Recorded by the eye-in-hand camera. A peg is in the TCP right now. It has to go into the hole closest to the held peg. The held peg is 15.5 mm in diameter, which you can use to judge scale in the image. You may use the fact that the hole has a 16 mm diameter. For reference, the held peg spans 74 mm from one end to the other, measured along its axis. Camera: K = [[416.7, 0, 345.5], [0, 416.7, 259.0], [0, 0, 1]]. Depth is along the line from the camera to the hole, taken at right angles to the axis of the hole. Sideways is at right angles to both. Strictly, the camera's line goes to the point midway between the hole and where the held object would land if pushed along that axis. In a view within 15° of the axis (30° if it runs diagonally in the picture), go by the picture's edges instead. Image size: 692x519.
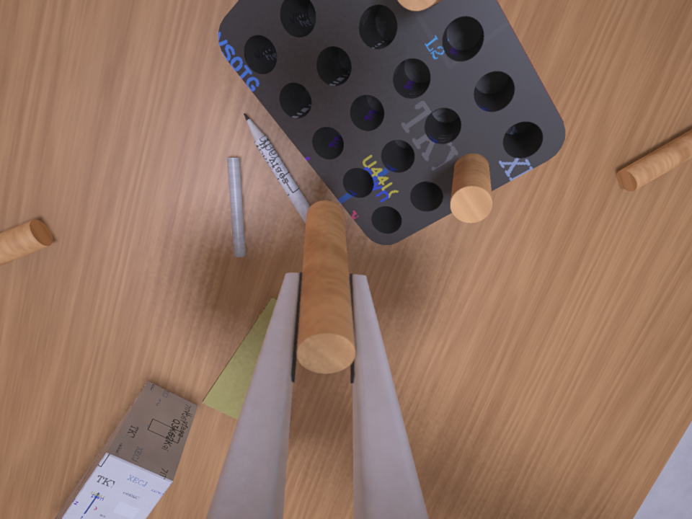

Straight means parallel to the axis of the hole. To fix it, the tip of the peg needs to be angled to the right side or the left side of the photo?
It needs to be angled to the right side.

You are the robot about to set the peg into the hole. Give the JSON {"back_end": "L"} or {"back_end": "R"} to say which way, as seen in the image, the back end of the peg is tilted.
{"back_end": "R"}

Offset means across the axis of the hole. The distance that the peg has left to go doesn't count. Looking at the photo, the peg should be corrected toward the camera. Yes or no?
No

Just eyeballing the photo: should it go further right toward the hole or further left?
It should go further right.

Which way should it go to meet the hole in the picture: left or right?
Right

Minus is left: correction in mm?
4.6 mm
